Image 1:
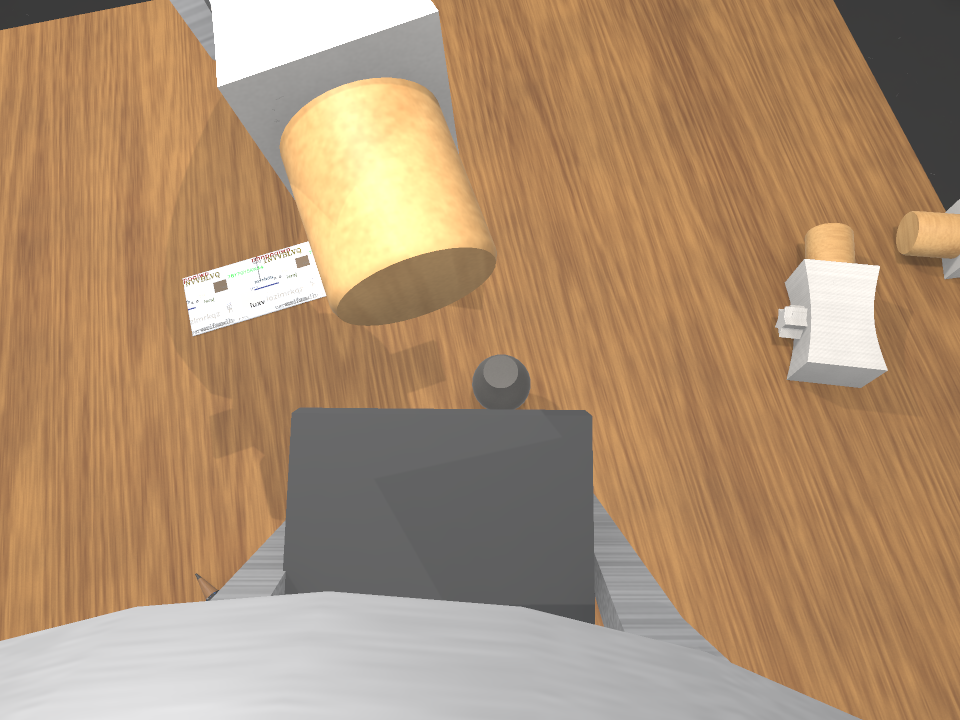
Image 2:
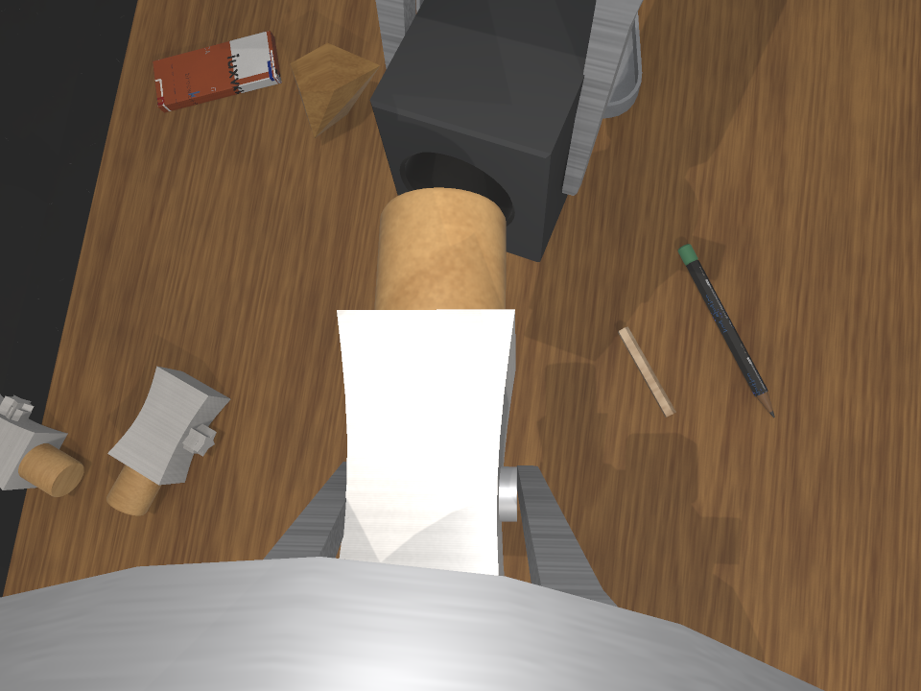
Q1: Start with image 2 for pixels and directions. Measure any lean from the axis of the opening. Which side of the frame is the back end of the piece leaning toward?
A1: Right
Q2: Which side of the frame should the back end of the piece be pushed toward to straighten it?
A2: Left
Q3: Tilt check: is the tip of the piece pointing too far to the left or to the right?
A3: left
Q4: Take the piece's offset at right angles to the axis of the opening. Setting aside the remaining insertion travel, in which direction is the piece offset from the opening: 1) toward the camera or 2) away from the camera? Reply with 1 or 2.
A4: 1
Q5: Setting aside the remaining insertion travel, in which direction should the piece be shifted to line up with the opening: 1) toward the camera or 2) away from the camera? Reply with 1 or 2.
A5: 2
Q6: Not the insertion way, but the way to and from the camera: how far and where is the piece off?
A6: 24 mm too close to the camera
